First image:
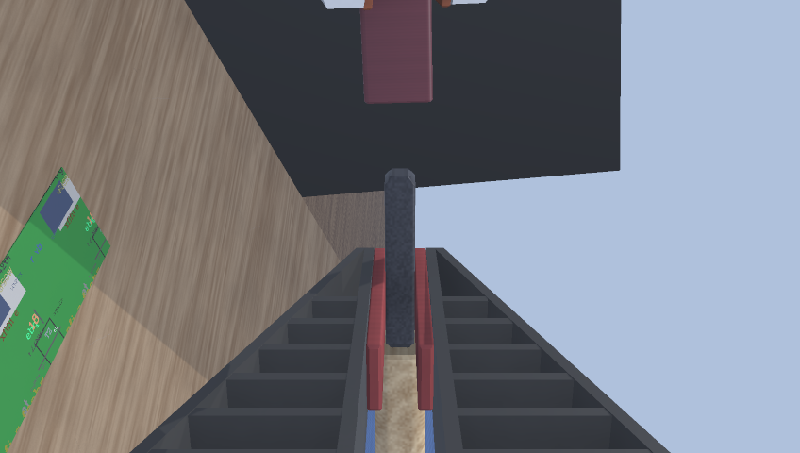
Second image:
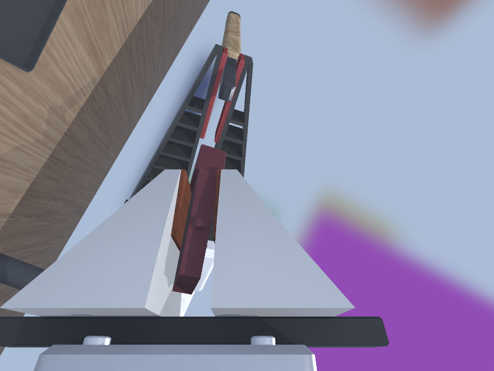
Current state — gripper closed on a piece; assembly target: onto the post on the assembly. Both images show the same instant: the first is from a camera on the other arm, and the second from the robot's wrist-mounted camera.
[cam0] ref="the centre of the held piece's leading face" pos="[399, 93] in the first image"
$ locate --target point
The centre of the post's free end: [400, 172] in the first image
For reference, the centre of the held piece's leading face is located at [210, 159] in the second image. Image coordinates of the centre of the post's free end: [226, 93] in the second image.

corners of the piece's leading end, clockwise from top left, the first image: [368, 85], [431, 83], [432, 102], [364, 104]
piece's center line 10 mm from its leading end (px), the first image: [397, 25]
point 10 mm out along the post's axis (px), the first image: [400, 117]
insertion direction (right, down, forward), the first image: [0.00, 0.93, 0.36]
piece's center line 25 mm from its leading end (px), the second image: [200, 207]
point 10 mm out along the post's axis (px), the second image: [225, 104]
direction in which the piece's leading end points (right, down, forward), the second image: [0.04, -0.70, 0.71]
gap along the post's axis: 18.4 mm
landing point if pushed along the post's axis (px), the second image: [213, 134]
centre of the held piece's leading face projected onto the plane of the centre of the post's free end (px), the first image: [399, 209]
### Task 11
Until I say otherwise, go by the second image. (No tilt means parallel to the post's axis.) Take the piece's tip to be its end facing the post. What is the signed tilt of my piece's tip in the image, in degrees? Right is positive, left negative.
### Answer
2°
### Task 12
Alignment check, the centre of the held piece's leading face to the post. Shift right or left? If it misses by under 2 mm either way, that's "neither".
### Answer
right
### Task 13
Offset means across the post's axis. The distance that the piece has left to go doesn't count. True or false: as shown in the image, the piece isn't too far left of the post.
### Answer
False
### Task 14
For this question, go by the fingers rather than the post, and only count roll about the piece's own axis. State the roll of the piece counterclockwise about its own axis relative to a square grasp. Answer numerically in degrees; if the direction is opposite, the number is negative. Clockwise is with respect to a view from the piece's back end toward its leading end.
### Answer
-20
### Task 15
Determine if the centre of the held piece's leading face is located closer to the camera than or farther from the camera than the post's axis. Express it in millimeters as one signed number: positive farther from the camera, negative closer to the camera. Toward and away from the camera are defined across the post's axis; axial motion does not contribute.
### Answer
19.0
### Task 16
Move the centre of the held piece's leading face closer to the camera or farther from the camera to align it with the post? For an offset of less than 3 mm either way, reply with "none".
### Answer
closer
